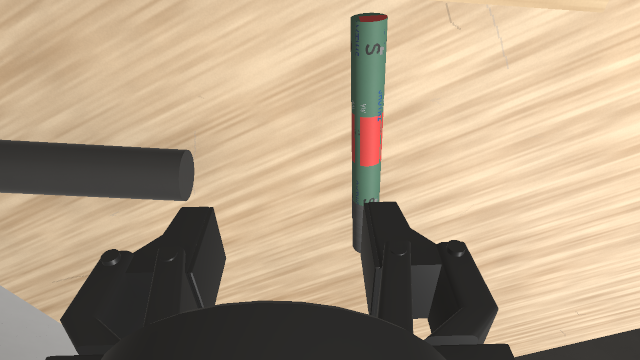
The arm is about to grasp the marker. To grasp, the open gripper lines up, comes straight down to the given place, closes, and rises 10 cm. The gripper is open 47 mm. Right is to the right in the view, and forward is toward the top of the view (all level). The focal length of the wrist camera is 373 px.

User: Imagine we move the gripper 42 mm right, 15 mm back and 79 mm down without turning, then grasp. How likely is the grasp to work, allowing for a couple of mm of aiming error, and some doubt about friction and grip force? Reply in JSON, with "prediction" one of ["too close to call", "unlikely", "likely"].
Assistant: {"prediction": "too close to call"}

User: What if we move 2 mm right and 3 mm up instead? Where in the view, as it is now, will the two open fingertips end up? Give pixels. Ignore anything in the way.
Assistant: [223, 240] and [367, 236]

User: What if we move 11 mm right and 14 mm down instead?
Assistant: [257, 206] and [387, 202]
